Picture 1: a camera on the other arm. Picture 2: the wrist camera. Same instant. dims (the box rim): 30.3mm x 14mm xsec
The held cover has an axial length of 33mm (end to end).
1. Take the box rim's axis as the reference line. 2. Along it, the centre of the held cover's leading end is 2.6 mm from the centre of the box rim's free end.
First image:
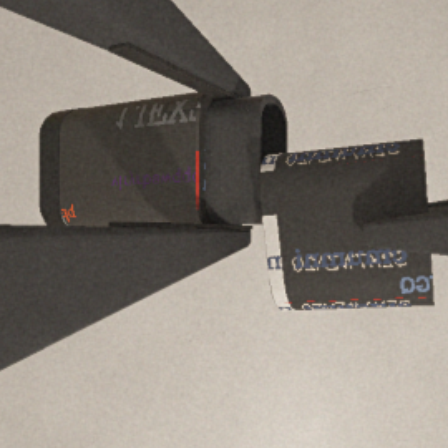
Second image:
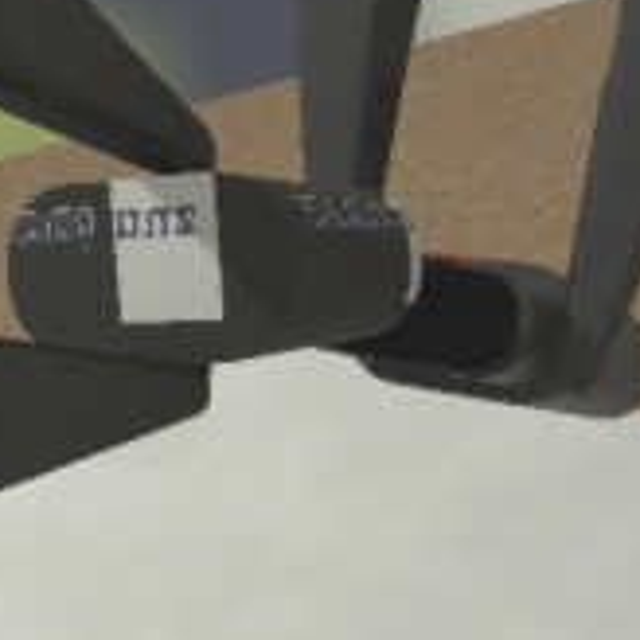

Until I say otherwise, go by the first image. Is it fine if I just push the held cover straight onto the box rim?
No. Tilt the held cover's back end 2.8° toward the bottom of the picture and 10.3° to the near side, pivoting on its leading end. Turn it 9.0° clockwise, as seen from its back end. Shift the held cover 1.68 cm toward the top of the picture and 0.49 cm to the far side. Then guide it straight on.
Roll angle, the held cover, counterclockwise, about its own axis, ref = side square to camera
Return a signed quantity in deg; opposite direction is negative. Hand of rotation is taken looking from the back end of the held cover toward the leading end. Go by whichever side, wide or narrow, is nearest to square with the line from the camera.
7.2
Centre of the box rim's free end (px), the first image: [274, 160]
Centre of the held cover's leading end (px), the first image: [277, 233]
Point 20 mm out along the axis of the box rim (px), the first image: [355, 154]
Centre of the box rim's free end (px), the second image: [418, 312]
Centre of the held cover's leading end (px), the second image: [295, 266]
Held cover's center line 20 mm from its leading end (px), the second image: [214, 270]
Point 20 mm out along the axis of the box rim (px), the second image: [346, 288]
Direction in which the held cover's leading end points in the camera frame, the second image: [0.37, -0.17, 0.91]
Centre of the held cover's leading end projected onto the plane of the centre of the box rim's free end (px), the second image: [305, 270]
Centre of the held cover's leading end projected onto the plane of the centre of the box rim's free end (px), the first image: [267, 233]
